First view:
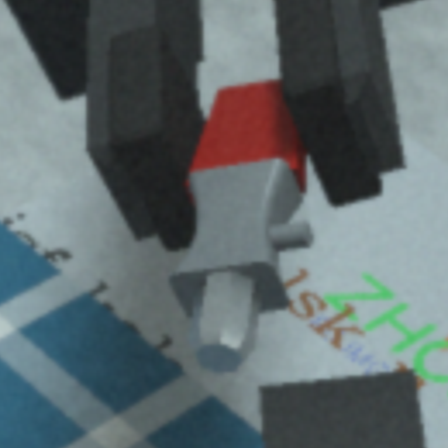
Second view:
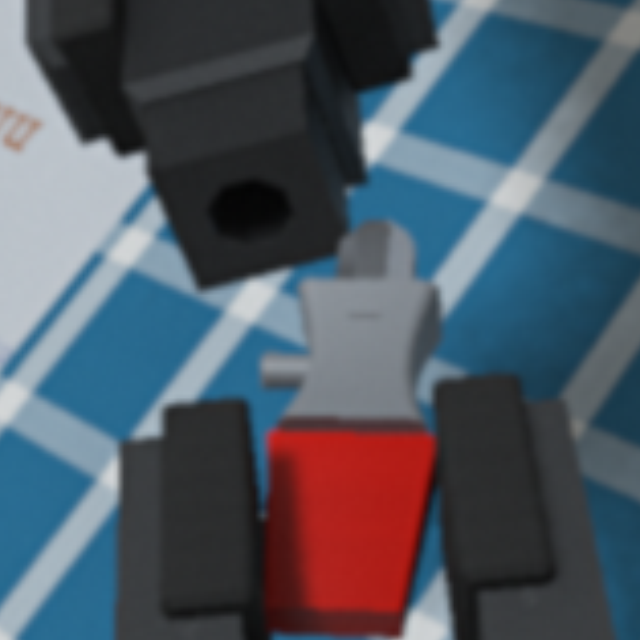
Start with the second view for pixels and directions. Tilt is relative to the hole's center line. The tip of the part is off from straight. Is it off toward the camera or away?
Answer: toward
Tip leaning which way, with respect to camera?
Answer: Toward the camera.
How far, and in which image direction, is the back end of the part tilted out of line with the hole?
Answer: 9° to the left
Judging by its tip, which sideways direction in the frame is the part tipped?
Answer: Right
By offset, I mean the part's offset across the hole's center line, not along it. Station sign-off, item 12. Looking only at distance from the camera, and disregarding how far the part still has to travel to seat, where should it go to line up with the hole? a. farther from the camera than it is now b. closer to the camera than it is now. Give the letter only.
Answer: a
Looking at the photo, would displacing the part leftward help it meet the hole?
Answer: Yes
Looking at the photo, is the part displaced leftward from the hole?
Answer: No
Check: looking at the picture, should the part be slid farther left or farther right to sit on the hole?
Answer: Farther left
